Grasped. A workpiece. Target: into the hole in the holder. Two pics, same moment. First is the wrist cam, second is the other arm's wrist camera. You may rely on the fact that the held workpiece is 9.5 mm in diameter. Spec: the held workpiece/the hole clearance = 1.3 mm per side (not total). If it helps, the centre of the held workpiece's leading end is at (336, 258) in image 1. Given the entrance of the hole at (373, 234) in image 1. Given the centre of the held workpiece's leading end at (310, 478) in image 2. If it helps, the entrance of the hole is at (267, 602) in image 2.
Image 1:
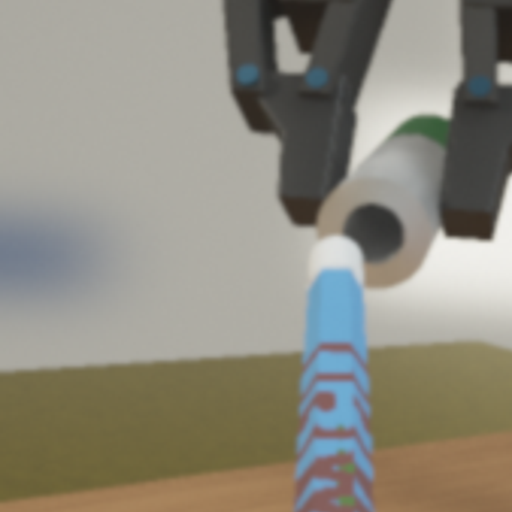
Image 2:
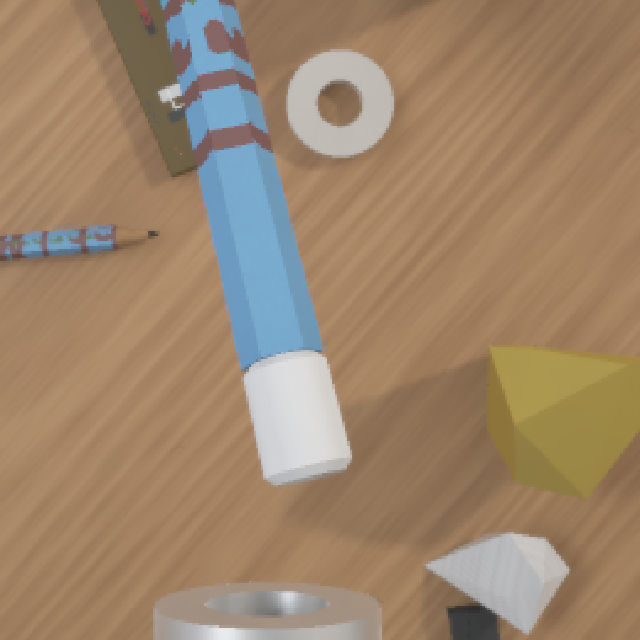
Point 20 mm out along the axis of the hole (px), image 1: (351, 266)
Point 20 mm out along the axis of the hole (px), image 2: (267, 395)
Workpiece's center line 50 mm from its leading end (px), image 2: (215, 74)
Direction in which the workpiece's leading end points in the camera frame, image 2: [0.22, 0.90, -0.38]
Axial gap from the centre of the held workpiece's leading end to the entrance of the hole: 11.6 mm
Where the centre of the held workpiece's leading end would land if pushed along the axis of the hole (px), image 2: (312, 599)
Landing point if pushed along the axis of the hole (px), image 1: (349, 240)
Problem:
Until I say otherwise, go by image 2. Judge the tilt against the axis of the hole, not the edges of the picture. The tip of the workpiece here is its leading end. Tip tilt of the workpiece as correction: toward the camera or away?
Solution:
As correction, the tip should be tilted 7° away from the camera.
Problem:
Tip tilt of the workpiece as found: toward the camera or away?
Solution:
As found, the tip is tilted 7° toward the camera.
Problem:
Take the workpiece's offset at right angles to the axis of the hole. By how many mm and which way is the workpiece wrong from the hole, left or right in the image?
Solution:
4.5 mm right
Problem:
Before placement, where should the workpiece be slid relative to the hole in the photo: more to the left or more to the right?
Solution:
It should be slid more to the left.
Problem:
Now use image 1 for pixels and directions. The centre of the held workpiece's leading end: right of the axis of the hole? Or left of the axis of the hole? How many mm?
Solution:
Left, 4.6 mm
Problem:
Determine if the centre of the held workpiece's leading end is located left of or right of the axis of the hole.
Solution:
Left
